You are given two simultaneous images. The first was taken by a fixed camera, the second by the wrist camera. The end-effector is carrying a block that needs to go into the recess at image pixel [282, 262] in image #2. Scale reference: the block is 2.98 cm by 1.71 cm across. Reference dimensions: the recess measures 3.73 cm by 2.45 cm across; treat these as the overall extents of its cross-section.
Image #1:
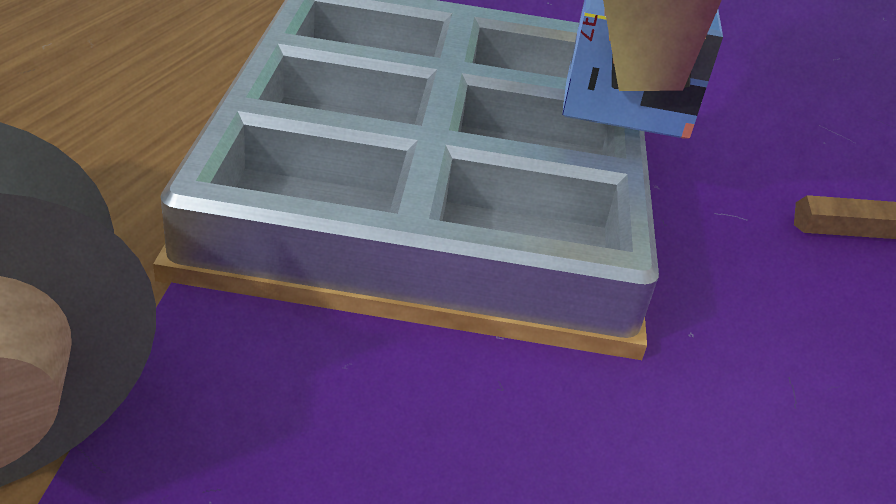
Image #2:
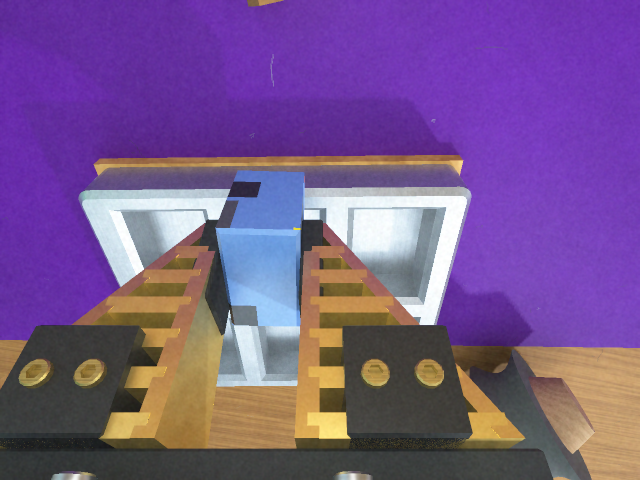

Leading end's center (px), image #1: (625, 111)
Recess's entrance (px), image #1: (539, 113)
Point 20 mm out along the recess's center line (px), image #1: (555, 37)
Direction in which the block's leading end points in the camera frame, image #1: [-0.11, 0.77, 0.62]
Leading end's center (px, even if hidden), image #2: (274, 217)
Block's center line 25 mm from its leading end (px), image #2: (263, 278)
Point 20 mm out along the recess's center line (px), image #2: (276, 308)
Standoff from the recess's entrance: 3.9 mm
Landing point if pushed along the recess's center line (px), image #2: (275, 210)
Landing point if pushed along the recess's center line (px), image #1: (621, 125)

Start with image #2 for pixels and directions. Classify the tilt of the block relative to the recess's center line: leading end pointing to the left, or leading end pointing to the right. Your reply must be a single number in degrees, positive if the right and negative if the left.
0

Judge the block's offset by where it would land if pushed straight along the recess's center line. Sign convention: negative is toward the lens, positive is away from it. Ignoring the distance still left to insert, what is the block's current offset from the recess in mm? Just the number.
-19.4

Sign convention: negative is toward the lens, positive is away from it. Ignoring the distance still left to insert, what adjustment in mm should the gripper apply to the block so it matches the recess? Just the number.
19.4

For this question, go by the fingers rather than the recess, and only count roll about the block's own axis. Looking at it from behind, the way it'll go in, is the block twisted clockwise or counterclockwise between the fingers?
clockwise

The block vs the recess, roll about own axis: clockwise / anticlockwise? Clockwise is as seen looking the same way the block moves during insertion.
Clockwise

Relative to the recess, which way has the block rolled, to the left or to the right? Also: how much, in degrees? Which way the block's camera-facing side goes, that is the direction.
Right, 2°

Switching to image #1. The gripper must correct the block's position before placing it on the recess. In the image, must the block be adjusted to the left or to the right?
To the left
